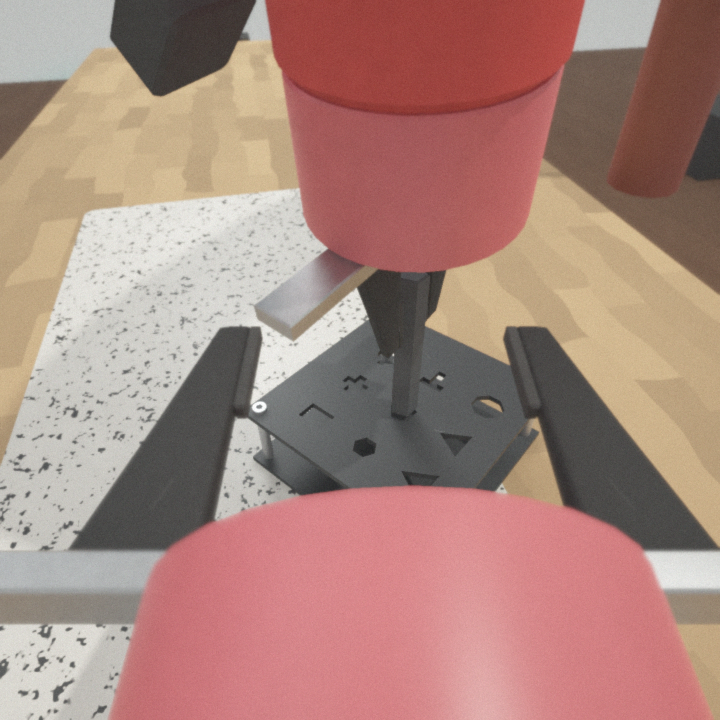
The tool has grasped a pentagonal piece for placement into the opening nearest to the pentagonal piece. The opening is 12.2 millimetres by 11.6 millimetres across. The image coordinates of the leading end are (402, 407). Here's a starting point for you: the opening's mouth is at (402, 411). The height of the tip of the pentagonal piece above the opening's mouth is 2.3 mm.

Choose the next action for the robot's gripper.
It's lined up and straight, so guide it straight in.
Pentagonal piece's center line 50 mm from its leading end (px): (409, 315)
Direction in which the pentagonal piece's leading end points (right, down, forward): [0.00, 0.75, 0.66]
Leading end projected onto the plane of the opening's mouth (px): (402, 411)
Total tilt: 0.3°
